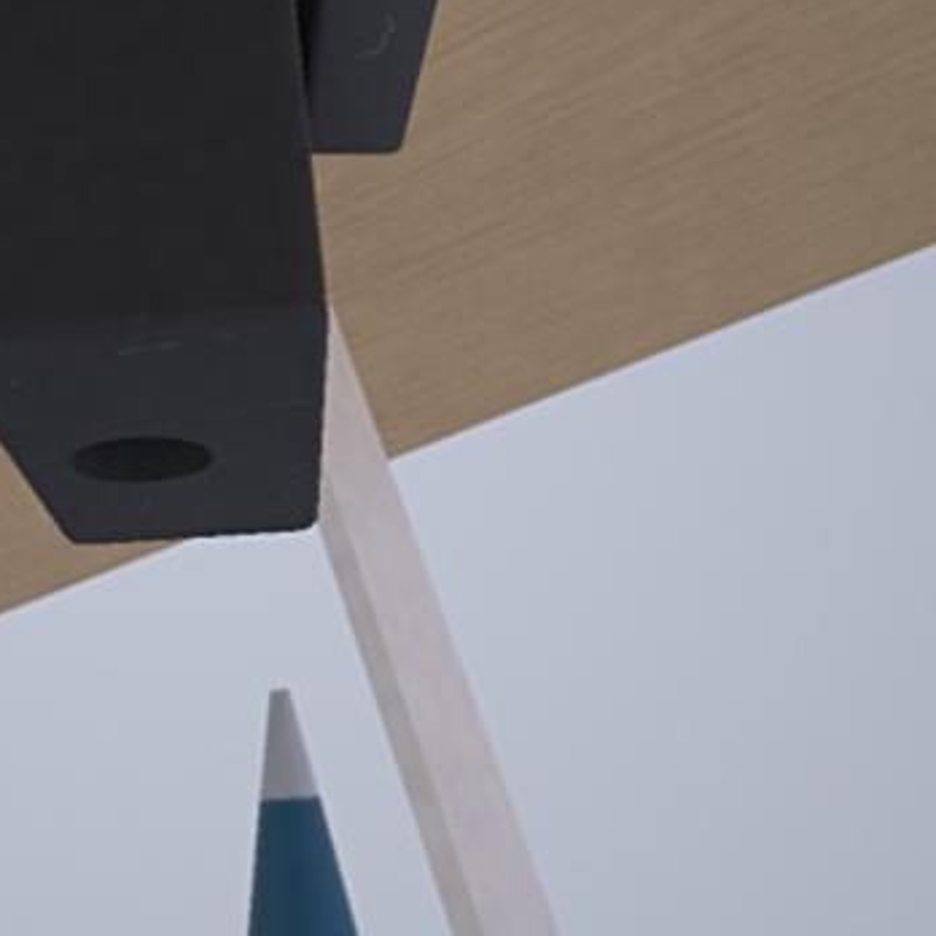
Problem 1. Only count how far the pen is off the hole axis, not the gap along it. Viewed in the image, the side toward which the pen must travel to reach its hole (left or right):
Left
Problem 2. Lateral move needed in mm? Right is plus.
-8.1 mm
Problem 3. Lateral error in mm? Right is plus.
8.1 mm
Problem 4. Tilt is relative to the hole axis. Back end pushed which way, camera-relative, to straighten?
Toward the camera.
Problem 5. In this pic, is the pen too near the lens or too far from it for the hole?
Too near
